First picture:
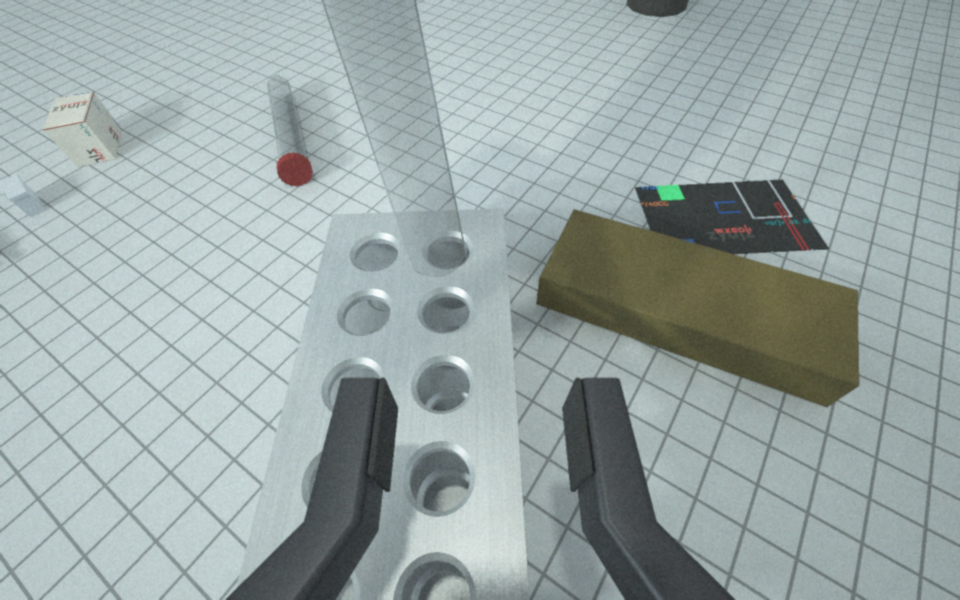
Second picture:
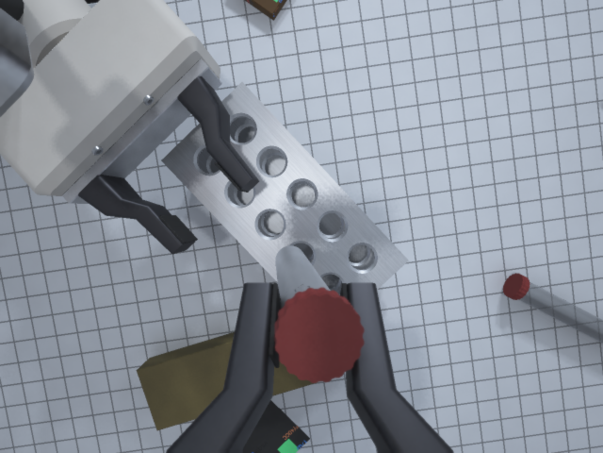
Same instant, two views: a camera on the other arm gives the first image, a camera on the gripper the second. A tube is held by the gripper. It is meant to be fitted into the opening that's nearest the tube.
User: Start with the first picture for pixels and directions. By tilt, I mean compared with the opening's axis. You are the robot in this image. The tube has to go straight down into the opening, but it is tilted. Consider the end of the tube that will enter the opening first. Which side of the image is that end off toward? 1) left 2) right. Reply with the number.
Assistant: 2
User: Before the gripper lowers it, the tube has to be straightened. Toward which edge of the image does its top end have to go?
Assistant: Right
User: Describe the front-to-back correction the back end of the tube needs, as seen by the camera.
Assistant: Leaning toward the camera
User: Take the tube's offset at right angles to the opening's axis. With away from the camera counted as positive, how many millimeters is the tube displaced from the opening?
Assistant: -5.3 mm
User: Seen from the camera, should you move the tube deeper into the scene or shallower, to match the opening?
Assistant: Deeper
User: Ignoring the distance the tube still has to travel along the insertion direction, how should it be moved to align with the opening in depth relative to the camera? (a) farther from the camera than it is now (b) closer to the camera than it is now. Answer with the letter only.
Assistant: a
